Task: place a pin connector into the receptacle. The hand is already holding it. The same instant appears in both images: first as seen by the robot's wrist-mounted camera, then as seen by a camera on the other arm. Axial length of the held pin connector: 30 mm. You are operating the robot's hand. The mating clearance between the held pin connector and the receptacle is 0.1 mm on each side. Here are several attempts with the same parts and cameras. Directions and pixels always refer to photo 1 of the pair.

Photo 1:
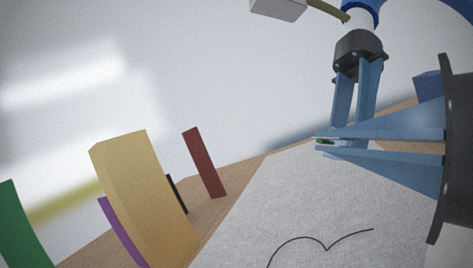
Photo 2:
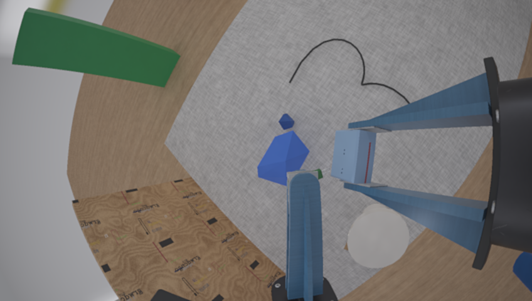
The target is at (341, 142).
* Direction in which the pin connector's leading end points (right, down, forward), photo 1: [0.81, 0.09, 0.57]

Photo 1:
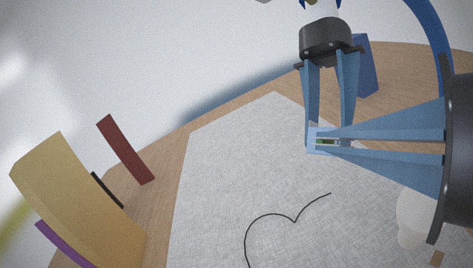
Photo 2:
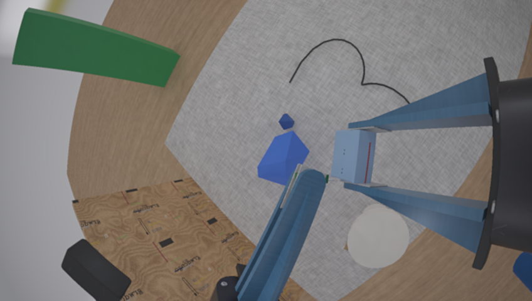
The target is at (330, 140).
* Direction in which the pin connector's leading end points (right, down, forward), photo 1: [0.82, 0.06, 0.57]

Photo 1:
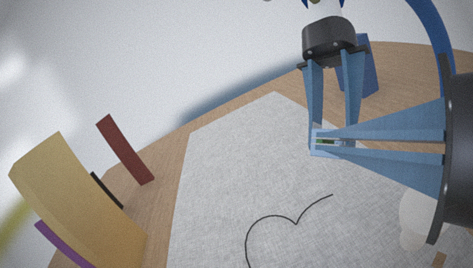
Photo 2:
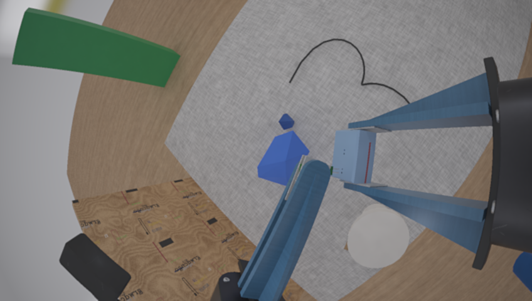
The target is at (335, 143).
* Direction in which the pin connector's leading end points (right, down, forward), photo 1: [0.81, 0.09, 0.57]

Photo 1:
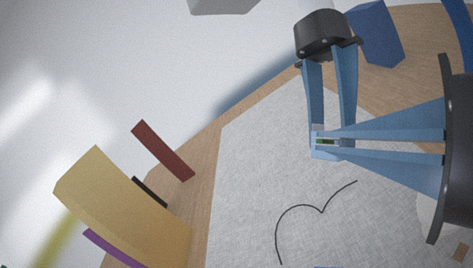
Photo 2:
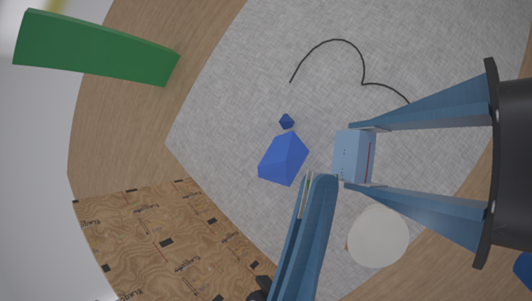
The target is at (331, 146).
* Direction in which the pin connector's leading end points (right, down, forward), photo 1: [0.81, 0.09, 0.57]

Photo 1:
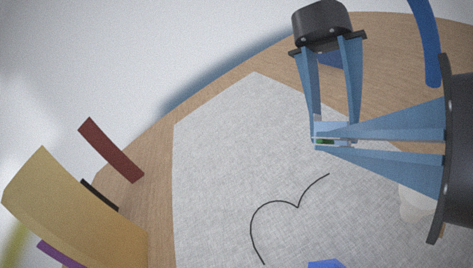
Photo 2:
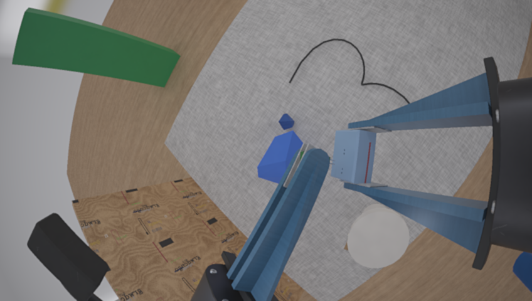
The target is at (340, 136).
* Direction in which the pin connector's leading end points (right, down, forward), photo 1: [0.81, 0.09, 0.57]
